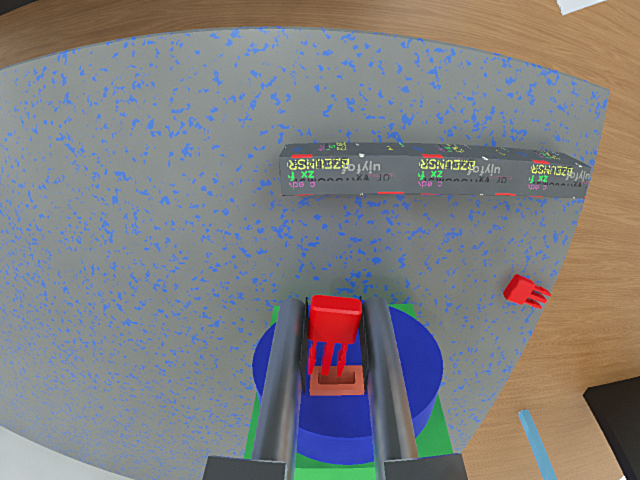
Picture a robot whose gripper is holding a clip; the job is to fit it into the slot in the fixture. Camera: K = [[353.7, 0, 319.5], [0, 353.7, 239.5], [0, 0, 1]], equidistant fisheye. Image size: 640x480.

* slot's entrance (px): [336, 377]
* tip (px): [324, 370]
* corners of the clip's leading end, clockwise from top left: [308, 362], [340, 365], [340, 377], [308, 374]
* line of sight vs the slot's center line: 40 deg
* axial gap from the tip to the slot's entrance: 0.37 cm
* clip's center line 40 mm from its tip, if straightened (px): [322, 309]
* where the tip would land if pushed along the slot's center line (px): [324, 374]
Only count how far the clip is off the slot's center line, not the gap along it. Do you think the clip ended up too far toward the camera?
No
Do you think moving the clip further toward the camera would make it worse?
No
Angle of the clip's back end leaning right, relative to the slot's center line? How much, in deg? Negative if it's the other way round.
8
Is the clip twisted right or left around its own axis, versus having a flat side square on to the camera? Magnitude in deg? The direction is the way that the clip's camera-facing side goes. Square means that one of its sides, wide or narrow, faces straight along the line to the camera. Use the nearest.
right, 7 deg
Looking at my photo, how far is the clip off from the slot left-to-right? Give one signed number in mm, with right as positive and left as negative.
-6.2 mm
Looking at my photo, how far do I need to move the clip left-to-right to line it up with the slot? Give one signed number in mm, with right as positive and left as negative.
+6.2 mm
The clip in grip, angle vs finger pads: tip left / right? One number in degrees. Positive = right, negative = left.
-8
